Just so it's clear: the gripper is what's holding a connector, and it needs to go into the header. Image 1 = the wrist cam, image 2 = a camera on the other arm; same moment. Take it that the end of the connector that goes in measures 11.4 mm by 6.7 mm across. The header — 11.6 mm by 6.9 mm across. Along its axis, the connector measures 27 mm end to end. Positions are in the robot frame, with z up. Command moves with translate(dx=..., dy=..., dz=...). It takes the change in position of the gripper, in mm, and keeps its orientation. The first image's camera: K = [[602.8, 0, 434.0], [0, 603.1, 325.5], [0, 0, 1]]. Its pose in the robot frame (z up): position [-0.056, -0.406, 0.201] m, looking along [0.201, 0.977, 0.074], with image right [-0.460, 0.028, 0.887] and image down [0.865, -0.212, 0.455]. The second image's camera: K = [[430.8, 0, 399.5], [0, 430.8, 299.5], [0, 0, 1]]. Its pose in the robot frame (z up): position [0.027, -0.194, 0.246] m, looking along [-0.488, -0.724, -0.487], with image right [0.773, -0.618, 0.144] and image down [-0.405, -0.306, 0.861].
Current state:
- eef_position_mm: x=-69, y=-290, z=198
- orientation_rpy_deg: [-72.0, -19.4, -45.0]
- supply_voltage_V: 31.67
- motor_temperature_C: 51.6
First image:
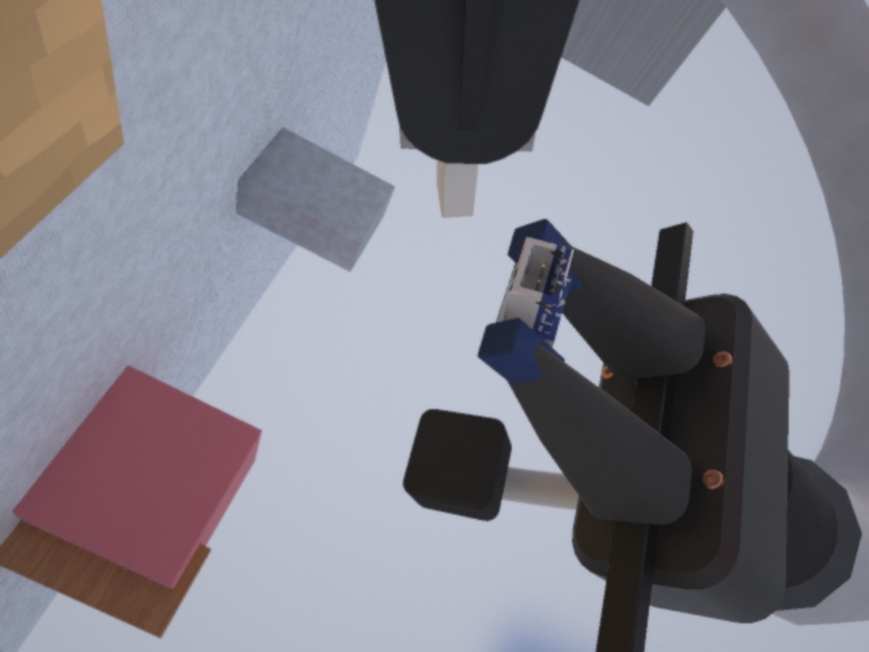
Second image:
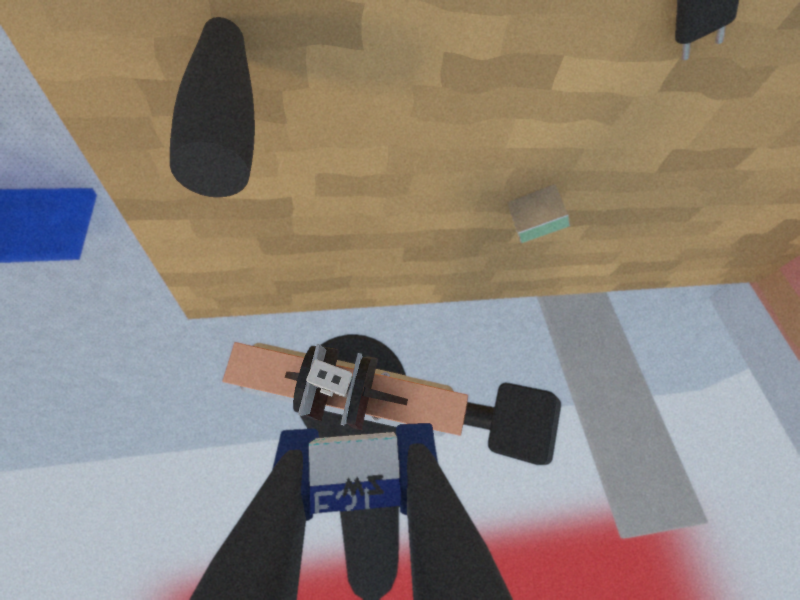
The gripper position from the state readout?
x=-69, y=-290, z=198
